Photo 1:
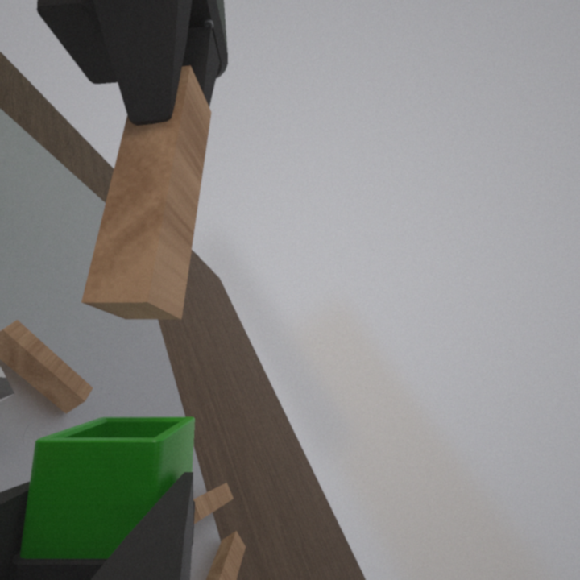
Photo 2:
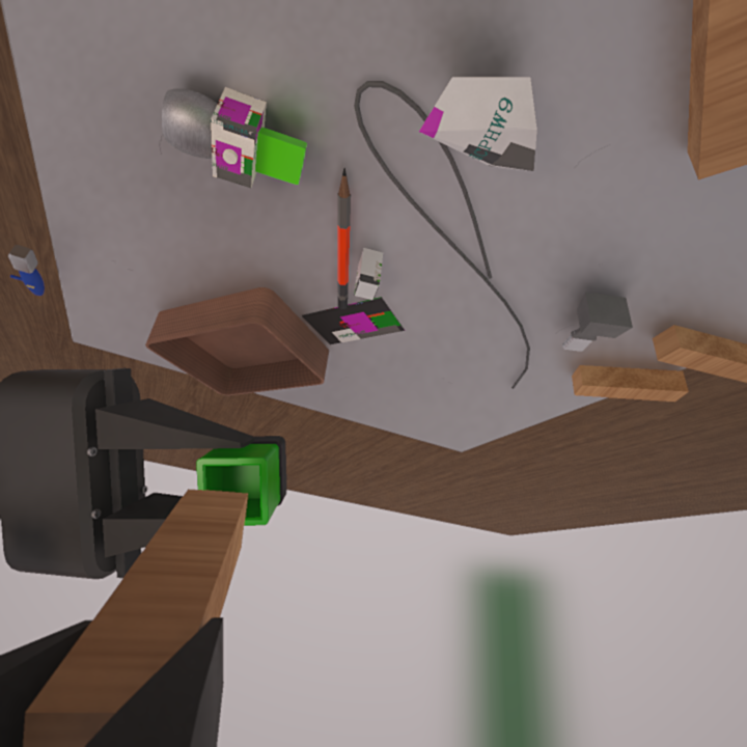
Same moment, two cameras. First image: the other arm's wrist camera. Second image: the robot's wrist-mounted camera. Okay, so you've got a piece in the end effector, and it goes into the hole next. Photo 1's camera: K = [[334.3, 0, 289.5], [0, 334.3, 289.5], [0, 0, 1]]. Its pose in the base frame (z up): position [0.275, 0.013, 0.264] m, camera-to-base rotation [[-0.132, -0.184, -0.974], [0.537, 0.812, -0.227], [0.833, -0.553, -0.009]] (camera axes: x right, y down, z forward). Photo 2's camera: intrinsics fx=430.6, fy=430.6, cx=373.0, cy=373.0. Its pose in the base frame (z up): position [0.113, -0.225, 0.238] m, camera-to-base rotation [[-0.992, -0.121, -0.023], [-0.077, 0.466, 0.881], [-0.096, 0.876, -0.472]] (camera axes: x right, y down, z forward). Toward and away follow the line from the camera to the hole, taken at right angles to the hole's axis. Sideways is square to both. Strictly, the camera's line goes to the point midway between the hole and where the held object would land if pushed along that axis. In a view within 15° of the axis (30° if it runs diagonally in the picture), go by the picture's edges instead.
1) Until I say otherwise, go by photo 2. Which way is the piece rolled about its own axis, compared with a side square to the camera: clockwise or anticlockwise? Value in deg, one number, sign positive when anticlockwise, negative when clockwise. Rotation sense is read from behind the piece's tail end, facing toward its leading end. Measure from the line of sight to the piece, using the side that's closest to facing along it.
18.2
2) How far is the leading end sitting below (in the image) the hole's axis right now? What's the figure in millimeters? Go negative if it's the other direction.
-3
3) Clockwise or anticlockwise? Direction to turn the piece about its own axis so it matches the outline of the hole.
anticlockwise
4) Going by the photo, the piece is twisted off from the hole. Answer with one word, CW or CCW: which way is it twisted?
CW
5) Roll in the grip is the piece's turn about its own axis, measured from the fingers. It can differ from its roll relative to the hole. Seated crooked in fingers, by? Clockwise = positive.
+8.8°
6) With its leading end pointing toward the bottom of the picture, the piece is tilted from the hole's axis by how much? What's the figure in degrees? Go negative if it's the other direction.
-2.2
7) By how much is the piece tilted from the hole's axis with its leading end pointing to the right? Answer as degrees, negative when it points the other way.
-7.5
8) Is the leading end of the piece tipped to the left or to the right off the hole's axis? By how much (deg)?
7.5° left
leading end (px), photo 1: (135, 311)
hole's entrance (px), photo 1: (126, 426)
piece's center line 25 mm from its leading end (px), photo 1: (147, 247)
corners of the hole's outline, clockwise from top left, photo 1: (56, 437), (107, 418), (182, 418), (151, 437)
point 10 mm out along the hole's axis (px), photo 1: (129, 394)
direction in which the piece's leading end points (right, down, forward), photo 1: [-0.04, 0.95, -0.31]
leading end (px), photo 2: (215, 518)
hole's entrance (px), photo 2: (232, 492)
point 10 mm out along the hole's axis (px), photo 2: (225, 500)
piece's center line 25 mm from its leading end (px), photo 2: (199, 550)
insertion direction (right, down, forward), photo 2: [-0.01, -0.08, 1.00]
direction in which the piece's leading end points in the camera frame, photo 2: [-0.14, -0.12, 0.98]
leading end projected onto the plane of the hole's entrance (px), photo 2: (241, 487)
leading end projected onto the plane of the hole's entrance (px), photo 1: (125, 423)
